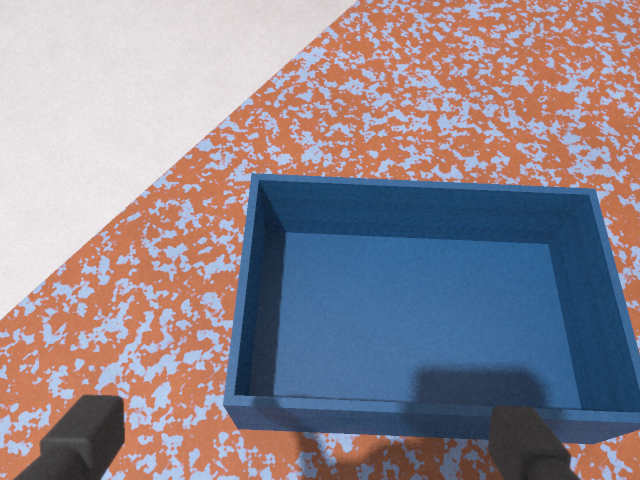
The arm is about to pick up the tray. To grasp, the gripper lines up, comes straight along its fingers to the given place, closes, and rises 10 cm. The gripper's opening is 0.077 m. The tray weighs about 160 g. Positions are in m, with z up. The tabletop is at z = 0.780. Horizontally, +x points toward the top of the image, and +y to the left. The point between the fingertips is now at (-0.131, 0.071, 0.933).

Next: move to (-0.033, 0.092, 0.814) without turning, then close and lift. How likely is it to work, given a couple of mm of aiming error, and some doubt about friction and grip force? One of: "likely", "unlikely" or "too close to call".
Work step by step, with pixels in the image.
Open fingertips: (189, 260) and (344, 264)
Their height above the table: 0.034 m
Way in: clear.
The fingers overlap it by 0.028 m from their tips.
Width at the pads: 0.003 m
Once gripped, the pads press on it head-on.
Weight: about 160 g
Center of mass: (416, 312)
The pads can hold that.
Answer: likely
